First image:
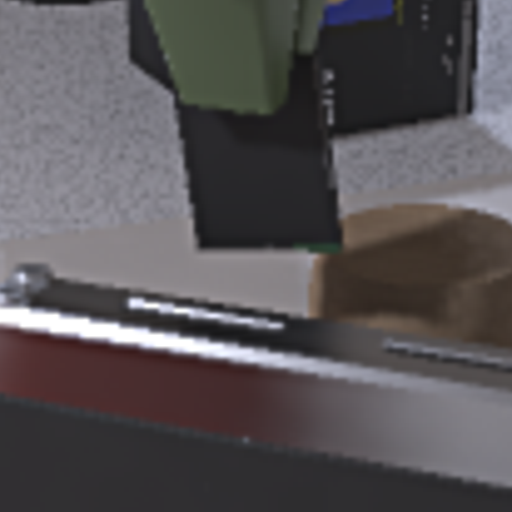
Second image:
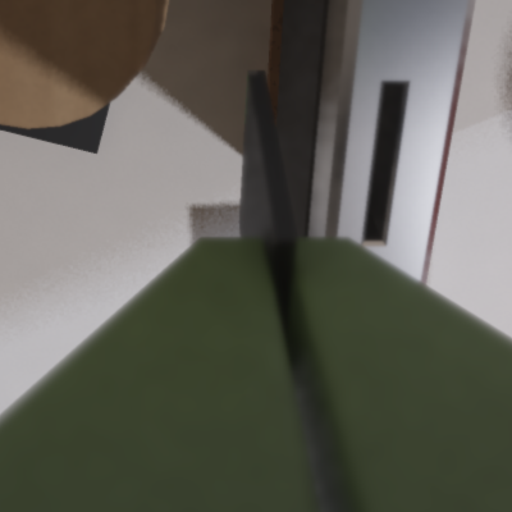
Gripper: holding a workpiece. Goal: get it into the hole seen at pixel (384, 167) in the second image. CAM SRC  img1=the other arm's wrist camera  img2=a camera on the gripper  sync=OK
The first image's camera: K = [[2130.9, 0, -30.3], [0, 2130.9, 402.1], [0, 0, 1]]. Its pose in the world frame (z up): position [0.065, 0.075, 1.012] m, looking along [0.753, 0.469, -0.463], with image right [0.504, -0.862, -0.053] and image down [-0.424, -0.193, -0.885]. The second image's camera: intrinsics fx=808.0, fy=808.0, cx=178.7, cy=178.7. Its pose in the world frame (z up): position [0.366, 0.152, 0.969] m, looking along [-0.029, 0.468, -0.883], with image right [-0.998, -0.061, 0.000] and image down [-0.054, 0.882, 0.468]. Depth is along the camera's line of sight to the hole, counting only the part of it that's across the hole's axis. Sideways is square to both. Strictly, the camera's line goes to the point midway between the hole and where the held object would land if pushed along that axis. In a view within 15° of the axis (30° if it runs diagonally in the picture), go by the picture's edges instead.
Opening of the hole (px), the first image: (199, 316)
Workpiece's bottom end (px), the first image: (270, 250)
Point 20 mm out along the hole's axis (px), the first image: (198, 195)
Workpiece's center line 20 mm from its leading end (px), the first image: (253, 130)
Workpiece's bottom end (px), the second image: (250, 150)
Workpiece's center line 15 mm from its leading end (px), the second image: (261, 223)
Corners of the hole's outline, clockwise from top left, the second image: (385, 84), (405, 84), (383, 243), (365, 243)
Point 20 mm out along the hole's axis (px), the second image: (422, 246)
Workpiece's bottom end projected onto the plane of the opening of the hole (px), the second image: (248, 137)
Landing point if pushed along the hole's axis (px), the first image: (269, 273)
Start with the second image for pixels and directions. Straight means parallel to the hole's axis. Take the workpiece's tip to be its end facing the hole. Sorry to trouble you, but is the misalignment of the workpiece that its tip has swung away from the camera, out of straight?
No
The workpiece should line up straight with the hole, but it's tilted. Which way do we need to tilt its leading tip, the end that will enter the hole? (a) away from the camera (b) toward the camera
a
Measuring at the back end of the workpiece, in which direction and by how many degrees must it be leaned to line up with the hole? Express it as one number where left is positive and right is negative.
-3°
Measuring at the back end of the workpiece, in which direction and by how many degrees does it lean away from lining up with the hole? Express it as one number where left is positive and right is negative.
+3°
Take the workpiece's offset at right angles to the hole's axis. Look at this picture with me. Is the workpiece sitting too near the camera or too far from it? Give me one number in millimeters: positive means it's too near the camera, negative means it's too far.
+11.1 mm
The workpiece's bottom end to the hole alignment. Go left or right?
Right
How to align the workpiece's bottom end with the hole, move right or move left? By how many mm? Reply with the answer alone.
Right, 16.0 mm
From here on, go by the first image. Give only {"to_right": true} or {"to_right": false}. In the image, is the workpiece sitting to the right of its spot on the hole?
{"to_right": true}
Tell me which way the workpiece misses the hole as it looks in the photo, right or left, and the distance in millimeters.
Right, 10.9 millimeters
